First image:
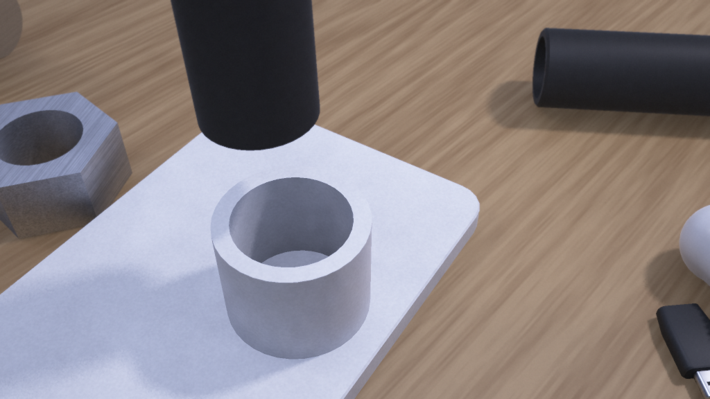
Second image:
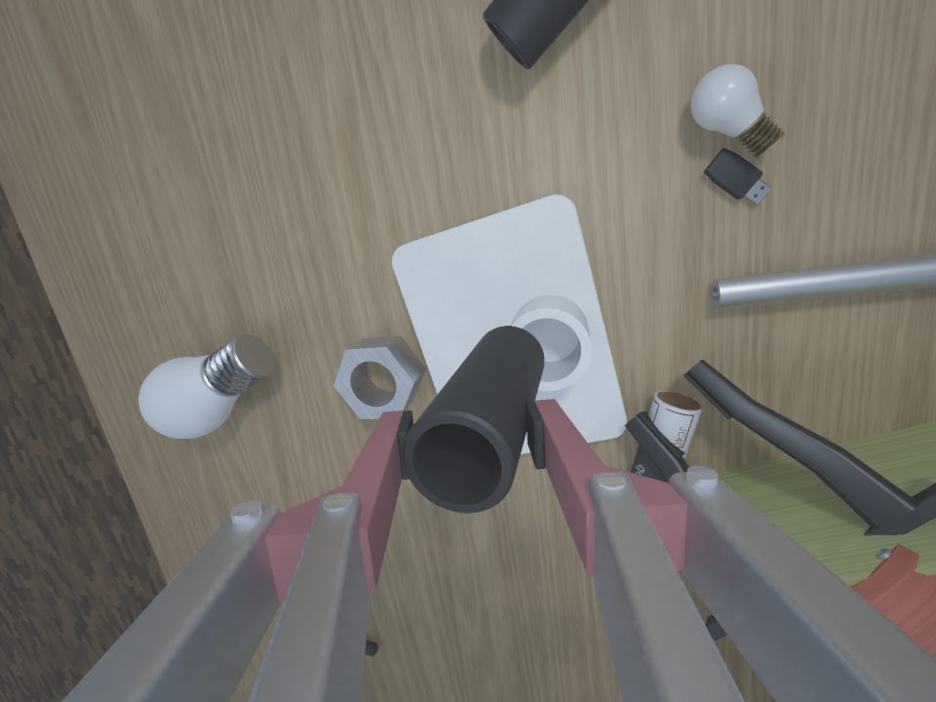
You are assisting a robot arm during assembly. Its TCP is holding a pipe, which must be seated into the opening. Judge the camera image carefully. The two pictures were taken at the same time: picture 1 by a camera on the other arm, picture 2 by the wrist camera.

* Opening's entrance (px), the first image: [291, 219]
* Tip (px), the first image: [259, 112]
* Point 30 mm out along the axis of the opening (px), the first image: [281, 114]
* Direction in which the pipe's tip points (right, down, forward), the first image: [0.03, 0.73, 0.68]
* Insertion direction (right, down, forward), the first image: [0.00, 0.71, 0.70]
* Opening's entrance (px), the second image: [546, 350]
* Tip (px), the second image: [509, 359]
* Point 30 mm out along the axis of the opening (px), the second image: [543, 376]
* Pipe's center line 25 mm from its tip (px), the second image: [496, 384]
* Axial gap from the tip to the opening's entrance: 21.4 mm
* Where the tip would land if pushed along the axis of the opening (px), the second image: [515, 343]
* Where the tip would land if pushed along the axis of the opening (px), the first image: [267, 183]

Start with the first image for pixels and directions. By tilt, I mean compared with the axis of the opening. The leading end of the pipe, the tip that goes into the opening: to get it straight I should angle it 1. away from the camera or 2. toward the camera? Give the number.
1

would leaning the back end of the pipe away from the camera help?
no

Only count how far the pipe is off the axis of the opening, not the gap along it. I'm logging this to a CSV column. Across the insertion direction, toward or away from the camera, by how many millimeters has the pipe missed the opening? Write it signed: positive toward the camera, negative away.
-12.6

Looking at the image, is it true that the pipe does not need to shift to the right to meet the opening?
No

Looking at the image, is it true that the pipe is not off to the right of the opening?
Yes

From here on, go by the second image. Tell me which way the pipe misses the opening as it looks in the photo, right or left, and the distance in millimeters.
Left, 13.4 millimeters
